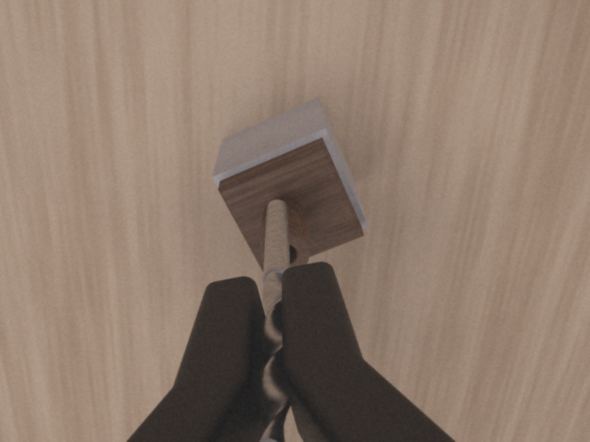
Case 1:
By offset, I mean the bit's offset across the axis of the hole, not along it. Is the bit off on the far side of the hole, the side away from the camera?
No
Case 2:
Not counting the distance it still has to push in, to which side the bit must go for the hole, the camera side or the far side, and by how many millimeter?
To the far side, 12.2 mm.
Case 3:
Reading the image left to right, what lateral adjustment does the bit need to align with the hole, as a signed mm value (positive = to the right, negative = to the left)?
+1.6 mm
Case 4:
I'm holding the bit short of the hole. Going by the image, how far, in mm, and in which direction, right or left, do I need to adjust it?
1.6 mm, right
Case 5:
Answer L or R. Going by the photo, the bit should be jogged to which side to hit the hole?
R
